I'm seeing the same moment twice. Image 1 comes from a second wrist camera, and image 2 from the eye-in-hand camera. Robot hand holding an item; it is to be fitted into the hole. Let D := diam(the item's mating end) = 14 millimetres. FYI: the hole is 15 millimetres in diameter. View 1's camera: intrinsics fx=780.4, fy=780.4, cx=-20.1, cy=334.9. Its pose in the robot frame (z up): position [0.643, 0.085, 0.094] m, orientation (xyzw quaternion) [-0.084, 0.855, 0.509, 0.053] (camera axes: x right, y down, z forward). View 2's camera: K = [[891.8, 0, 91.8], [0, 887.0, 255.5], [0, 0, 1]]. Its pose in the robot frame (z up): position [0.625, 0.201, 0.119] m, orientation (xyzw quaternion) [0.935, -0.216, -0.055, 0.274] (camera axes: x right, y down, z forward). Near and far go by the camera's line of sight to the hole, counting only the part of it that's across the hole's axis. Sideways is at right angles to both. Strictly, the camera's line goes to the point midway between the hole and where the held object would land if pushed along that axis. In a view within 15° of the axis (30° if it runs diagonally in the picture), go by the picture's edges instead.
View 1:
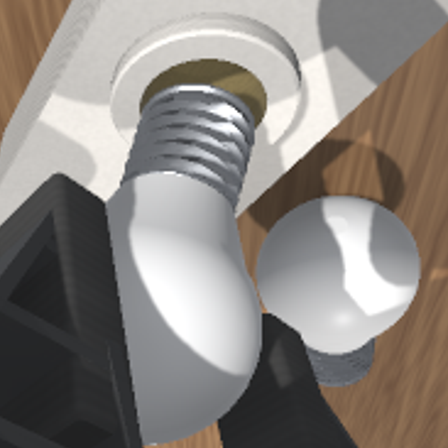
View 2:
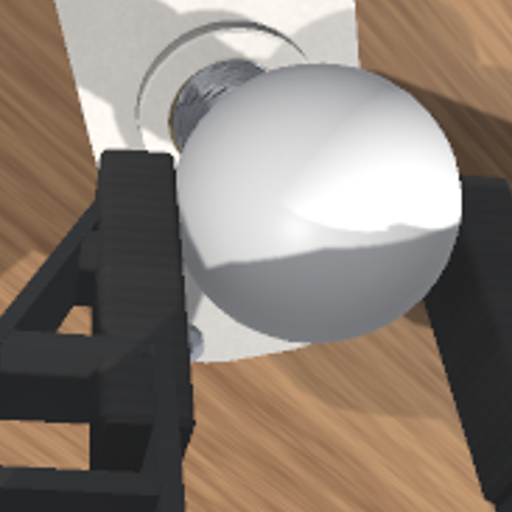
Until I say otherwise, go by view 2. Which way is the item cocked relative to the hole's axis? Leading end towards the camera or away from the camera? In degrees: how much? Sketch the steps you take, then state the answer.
Leading end at (228, 115)
30 mm back along its center line: (312, 206)
If it were straight, that would be at (276, 248)
The difference has a component of 25.6 px towards the camera
At about 9.32 px/mm, that's 25.6 / 9.32 = 2.7 mm
Its tail end leans asin(2.7 / 30) = 5° that way, so its leading end points away from the camera
Answer: away, 5°
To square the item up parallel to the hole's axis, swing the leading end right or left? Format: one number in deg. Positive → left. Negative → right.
-8
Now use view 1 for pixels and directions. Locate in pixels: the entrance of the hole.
(202, 108)
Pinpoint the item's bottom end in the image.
(198, 122)
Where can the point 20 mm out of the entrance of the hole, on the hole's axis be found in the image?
(194, 240)
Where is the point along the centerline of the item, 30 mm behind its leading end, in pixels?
(138, 332)
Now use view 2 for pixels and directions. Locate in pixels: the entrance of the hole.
(230, 119)
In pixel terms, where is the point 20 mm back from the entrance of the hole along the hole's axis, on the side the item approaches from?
(259, 199)
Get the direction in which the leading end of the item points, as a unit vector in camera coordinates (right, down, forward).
[-0.11, -0.41, 0.90]
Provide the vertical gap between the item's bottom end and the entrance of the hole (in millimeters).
1.2 mm
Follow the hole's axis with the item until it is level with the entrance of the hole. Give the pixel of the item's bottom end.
(227, 111)
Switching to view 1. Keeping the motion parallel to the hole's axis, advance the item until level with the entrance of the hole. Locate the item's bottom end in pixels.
(198, 114)
